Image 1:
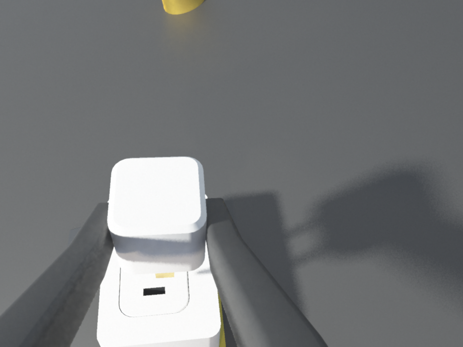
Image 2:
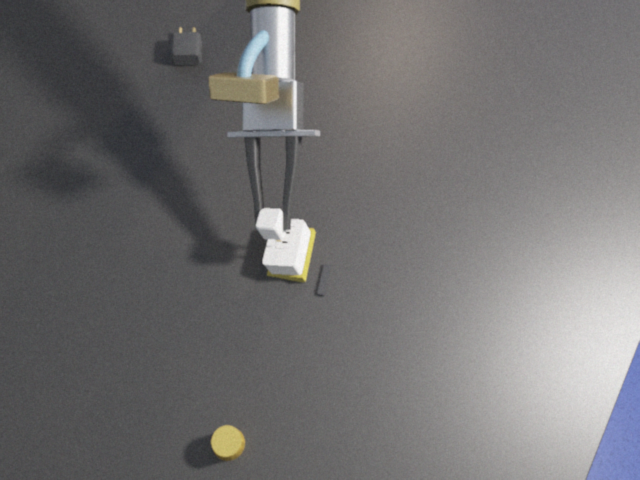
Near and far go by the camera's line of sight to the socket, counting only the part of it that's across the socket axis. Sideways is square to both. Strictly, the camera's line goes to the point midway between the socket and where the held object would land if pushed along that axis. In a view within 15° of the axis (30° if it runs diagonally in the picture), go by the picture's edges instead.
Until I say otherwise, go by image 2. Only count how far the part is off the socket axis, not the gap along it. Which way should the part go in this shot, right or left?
It should go right.
